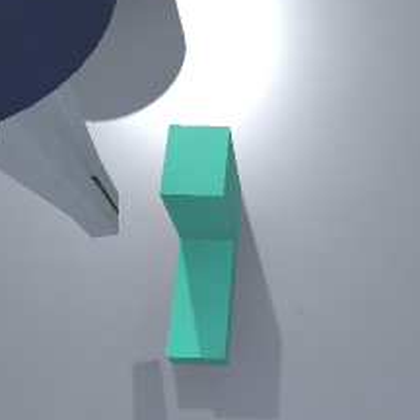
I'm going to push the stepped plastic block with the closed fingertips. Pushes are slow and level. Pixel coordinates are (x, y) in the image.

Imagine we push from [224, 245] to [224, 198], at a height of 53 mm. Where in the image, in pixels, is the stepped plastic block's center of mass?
[205, 225]

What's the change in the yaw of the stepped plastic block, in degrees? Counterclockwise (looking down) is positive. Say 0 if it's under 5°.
17
